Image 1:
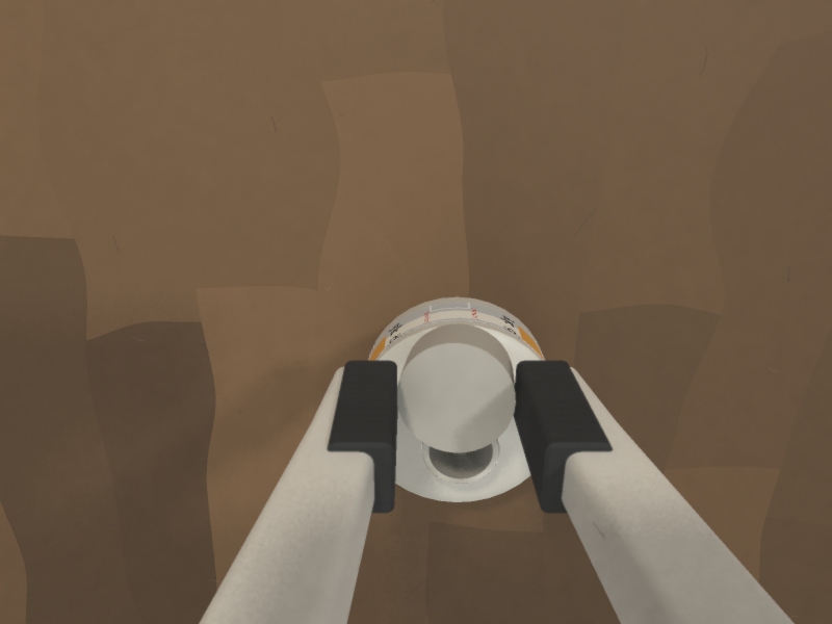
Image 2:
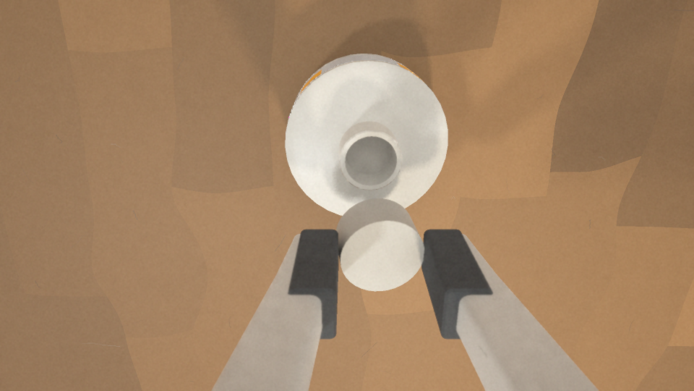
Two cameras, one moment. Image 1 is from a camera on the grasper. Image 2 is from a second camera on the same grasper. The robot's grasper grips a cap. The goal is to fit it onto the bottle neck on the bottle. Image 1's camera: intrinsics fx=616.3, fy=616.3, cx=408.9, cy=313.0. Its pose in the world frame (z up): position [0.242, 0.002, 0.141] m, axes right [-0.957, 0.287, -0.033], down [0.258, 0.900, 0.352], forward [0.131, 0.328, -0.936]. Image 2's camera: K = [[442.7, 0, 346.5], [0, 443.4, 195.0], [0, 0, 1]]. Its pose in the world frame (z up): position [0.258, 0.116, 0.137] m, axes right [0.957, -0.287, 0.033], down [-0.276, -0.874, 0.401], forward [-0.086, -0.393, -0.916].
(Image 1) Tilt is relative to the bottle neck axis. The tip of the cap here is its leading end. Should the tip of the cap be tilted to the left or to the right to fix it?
The tip should be tilted to the left.
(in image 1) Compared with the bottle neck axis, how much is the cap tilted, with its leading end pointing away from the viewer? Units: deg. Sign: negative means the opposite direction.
+5
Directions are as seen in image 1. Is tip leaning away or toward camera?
away
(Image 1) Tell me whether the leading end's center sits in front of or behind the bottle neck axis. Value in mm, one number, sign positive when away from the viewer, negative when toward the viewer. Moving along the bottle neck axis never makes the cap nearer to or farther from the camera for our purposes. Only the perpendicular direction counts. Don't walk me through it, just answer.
-19.8
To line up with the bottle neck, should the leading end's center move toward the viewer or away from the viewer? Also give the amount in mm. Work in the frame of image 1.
away, 19.8 mm
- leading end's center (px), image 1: [458, 374]
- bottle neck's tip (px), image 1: [460, 451]
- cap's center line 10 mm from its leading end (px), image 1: [455, 395]
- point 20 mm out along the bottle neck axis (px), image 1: [465, 512]
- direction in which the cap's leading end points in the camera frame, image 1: [0.13, -0.28, 0.95]
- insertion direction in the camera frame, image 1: [0.03, -0.35, 0.94]
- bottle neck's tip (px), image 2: [370, 161]
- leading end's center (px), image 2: [374, 232]
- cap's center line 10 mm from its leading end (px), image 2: [381, 253]
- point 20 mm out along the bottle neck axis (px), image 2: [378, 191]
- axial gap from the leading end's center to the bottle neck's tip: 2.7 mm
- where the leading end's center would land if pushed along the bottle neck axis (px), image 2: [373, 227]
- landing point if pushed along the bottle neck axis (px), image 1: [458, 369]
